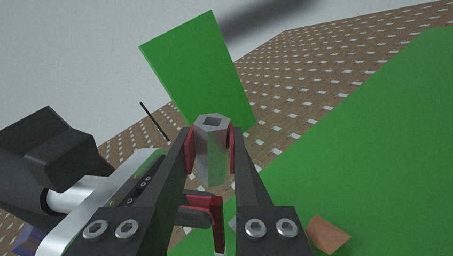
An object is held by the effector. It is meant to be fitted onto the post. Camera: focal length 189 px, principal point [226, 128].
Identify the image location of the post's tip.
[215, 200]
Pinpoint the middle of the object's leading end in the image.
[212, 175]
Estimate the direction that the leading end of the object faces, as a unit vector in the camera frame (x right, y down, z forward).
[-0.04, 0.84, 0.53]
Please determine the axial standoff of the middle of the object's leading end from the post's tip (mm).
31.5 mm
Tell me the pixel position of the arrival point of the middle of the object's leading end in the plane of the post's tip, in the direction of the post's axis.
[215, 202]
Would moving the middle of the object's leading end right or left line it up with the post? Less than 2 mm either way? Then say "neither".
neither
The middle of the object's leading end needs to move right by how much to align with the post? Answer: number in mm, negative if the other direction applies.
+0.7
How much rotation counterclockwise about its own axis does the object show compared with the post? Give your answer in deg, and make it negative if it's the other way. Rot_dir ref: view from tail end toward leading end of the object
0
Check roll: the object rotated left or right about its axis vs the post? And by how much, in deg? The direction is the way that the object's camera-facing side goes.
0°
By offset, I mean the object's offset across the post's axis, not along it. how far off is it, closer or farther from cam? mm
closer, 2.1 mm
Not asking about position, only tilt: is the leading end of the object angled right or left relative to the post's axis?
Left
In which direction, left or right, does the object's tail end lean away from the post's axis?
Right
